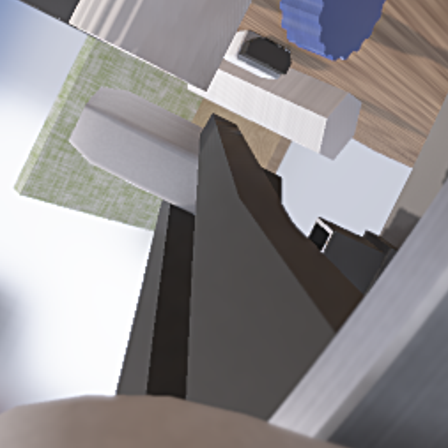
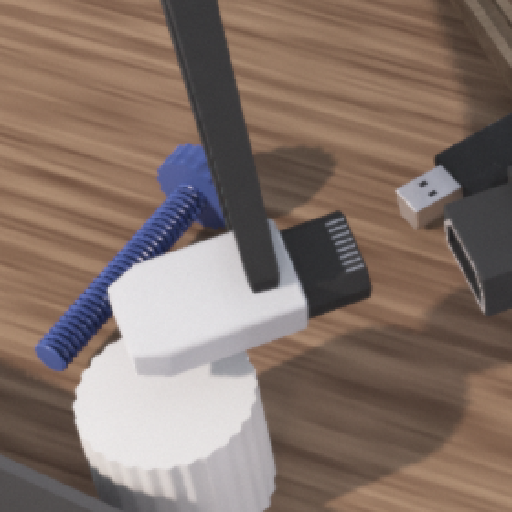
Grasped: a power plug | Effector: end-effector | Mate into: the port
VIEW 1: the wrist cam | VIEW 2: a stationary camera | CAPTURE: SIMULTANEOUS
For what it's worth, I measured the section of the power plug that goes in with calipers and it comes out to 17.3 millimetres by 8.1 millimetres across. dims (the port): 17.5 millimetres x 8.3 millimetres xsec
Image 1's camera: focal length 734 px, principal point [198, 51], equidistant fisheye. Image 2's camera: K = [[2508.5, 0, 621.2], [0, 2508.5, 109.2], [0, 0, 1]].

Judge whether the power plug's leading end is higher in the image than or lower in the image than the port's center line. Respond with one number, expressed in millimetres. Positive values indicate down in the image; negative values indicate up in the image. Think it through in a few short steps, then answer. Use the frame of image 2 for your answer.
Leading end at [355, 249], port at [464, 261]
Gap along the axis ≈ 16.5 mm
Pushed straight in, it lands at [436, 221]
Its miss has a component of 46.4 px up in the image
Scale that way ≈ 5.26 px/mm
Offset = 46.4 / 5.26 = 8.8 mm
Answer: -8.8
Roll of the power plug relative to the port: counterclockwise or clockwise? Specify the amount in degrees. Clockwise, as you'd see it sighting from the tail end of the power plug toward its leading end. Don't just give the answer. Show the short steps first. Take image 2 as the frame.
Across its leading end, its midline runs from [339, 211] to [372, 288]
Matched to the port, that would run from [340, 218] to [371, 281]
So it's rolled about 16° clockwise
Answer: clockwise, 16°
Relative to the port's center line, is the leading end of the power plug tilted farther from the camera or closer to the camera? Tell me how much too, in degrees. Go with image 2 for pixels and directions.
0°
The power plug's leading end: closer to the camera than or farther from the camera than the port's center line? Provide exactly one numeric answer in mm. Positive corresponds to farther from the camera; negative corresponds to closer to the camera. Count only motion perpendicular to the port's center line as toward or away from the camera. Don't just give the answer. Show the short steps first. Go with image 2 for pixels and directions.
Image 2: leading end at [355, 249], port at [464, 261]
Image 1: leading end at [274, 206], port at [315, 242]
Let g be the gap along the axis, d the offset away from image 2's camera, and s the offset downward in image 2
s ≈ -8.8 mm
In image 2 it looks 18.7 mm out along the axis: 0.98 g + 0.19 d = 18.7
In image 1 it looks -3.4 mm across the axis (down is positive): -0.7 d - 0.71 s = -3.4
Solving: g = 16.4 mm, d = 13.8 mm
Answer: +13.8
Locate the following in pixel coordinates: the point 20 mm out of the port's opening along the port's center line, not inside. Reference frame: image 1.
[243, 208]
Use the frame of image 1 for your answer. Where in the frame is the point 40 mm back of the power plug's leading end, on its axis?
[111, 126]
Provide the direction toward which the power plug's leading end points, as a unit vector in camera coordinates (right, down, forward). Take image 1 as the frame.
[0.89, 0.45, 0.00]
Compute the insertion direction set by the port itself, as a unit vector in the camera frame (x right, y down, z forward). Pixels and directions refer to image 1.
[0.89, 0.45, 0.00]
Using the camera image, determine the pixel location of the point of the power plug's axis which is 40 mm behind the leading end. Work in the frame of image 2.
[155, 320]
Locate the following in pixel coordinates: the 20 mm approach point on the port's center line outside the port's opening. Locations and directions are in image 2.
[363, 296]
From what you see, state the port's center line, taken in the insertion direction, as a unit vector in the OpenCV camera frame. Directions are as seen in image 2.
[0.91, -0.31, 0.26]
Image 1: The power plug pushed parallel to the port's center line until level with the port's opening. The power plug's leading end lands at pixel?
[338, 236]
